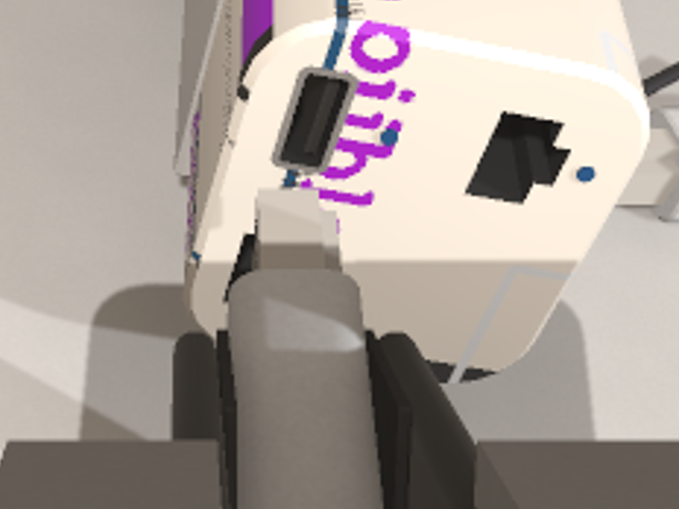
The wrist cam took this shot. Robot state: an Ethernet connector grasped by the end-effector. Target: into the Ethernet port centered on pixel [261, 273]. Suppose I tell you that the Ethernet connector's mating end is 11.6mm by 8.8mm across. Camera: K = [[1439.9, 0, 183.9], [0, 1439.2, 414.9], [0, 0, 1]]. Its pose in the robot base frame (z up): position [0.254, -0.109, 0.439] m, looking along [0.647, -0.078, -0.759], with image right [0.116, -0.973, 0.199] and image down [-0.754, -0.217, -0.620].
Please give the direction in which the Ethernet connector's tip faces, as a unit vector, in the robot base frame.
[0.99, 0.12, 0.00]

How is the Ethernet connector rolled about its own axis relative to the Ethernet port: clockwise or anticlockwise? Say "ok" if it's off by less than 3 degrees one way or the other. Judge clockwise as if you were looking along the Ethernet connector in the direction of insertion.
Anticlockwise

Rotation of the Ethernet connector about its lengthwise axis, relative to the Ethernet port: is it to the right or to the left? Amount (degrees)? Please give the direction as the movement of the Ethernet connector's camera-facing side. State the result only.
11 degrees left

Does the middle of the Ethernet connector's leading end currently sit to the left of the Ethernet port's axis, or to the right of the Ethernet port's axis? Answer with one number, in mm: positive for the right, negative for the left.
2.7

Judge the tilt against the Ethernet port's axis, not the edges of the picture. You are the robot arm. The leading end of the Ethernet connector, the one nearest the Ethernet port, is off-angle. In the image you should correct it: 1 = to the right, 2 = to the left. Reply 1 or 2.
1

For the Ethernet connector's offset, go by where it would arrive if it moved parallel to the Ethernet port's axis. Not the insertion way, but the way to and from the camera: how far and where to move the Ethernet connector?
13.0 mm farther from the camera

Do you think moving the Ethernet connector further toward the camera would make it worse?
Yes

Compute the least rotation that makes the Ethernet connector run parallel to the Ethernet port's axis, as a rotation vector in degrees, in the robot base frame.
[0, 0, -2]

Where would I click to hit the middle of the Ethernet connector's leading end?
(284, 225)

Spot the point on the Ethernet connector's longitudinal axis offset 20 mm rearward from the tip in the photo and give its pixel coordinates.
(293, 360)

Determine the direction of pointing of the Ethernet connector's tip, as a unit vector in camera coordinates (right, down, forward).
[0.00, -0.77, 0.63]

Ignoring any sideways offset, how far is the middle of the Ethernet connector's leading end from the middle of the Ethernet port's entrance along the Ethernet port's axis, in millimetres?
5.7 mm

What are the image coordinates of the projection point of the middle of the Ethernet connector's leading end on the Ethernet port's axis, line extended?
(261, 307)

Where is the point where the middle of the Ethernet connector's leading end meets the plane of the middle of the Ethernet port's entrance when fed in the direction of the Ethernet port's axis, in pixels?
(284, 191)
